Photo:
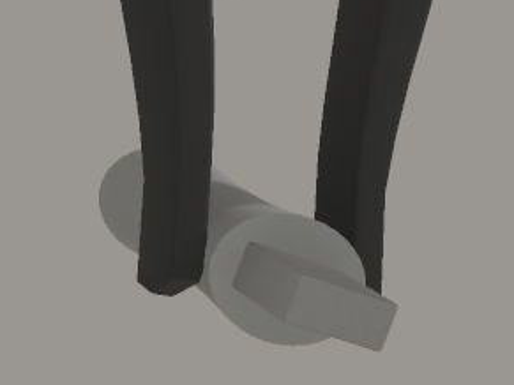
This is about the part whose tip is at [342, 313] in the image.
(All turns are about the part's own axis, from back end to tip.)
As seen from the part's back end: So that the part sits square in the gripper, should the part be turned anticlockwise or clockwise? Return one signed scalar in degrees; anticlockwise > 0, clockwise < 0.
-8
